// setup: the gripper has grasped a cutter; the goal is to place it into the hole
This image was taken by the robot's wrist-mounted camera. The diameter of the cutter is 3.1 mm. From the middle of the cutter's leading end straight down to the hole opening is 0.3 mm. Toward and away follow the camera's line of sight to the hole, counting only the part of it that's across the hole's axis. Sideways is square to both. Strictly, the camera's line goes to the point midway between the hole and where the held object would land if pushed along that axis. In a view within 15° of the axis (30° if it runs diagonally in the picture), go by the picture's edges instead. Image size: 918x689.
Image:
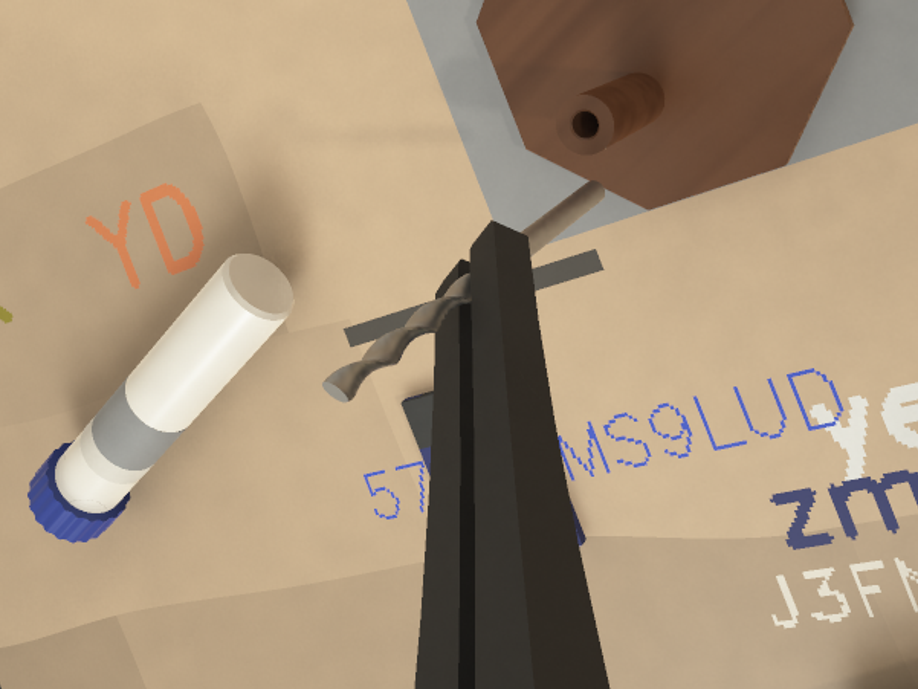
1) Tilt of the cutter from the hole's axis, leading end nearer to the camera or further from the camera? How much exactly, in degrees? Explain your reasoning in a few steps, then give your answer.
Leading end at (595,190)
50 mm back along its center line: (391,348)
If it were straight, that would be at (429,298)
The difference has a component of 61.0 px further from the camera
At about 8.49 px/mm, that's 61.0 / 8.49 = 7.2 mm
Its rear end leans asin(7.2 / 50) = 8° that way, so its leading end points nearer to the camera
=> nearer, 8 degrees
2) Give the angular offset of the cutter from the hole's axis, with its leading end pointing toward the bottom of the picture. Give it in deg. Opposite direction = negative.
-3
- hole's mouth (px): (584,125)
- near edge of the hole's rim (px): (595,118)
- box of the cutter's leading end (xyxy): [584, 179, 606, 201]
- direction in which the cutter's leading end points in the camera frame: [0.52, -0.28, 0.80]
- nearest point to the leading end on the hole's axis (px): (583,125)
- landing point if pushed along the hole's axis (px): (596,190)
